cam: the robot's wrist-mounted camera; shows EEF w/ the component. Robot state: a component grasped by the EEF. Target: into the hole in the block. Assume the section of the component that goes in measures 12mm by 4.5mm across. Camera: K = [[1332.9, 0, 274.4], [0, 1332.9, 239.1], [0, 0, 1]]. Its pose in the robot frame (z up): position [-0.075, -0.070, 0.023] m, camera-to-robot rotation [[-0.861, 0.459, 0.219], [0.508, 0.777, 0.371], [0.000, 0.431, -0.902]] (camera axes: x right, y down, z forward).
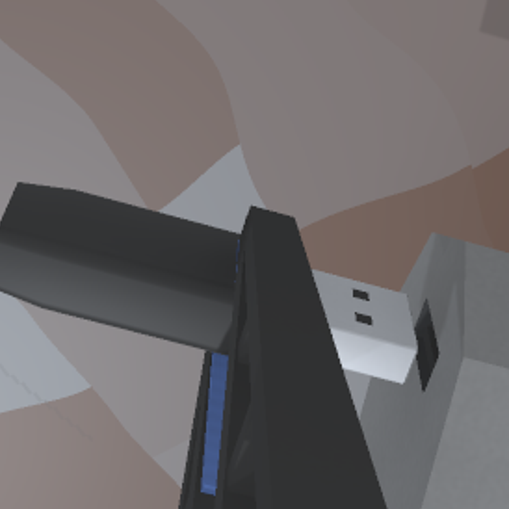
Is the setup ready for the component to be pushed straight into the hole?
Yes. It's lined up and straight, so push it straight in.

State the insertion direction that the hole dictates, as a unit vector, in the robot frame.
[-0.68, 0.73, 0.00]

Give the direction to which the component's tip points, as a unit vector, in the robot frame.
[-0.68, 0.73, 0.00]

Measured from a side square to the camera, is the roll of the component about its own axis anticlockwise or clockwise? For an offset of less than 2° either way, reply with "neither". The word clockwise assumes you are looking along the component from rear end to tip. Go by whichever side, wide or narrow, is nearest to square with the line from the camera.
Clockwise

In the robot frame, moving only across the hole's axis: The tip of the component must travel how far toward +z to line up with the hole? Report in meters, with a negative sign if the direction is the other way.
0.000
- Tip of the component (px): (406, 338)
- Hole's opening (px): (425, 343)
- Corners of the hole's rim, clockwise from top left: (426, 295), (439, 354), (423, 395), (411, 334)
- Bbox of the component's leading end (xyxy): [395, 293, 419, 385]
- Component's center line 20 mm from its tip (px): (224, 290)
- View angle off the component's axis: 76°
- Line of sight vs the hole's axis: 76°
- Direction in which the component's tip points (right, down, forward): [0.96, 0.26, 0.12]
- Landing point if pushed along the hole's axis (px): (424, 343)
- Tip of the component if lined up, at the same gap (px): (407, 339)
